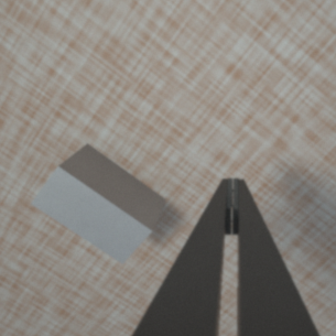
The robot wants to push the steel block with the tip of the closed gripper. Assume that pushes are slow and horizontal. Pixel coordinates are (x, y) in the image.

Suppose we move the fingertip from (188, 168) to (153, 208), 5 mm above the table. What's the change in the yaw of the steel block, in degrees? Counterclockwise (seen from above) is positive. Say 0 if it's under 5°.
-25
